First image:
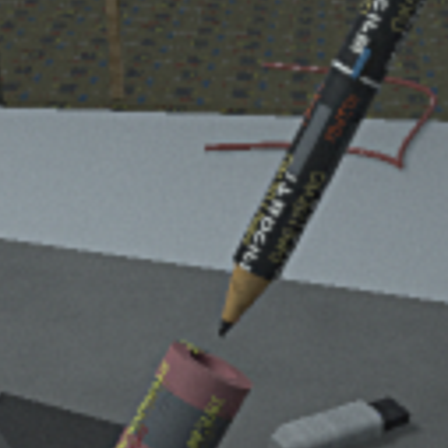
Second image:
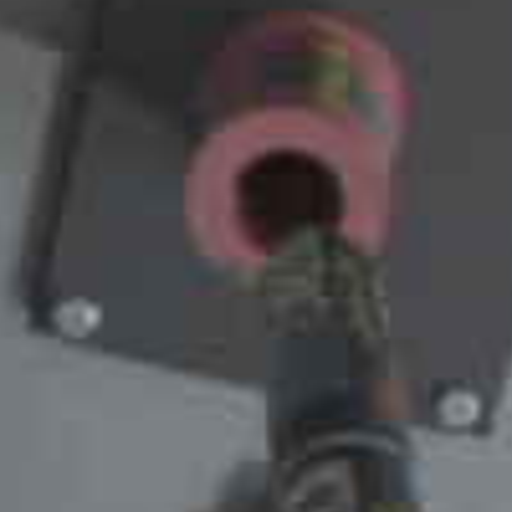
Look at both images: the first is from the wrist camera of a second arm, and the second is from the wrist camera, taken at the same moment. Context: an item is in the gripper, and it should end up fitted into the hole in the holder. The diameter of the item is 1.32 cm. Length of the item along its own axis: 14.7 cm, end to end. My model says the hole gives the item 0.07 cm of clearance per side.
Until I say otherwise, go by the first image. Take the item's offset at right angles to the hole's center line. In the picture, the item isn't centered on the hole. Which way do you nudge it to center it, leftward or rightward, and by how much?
Rightward, 1.9 mm
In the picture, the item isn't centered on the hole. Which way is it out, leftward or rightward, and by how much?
Leftward, 1.9 mm
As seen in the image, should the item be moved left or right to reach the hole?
Right
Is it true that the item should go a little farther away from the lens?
Yes
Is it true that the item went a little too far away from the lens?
No
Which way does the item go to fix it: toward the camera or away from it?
Away from the camera, 2.6 mm.
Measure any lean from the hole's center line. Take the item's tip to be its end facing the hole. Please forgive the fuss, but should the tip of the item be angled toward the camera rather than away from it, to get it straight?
Yes
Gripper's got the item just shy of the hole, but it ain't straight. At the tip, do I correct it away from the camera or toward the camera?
Toward
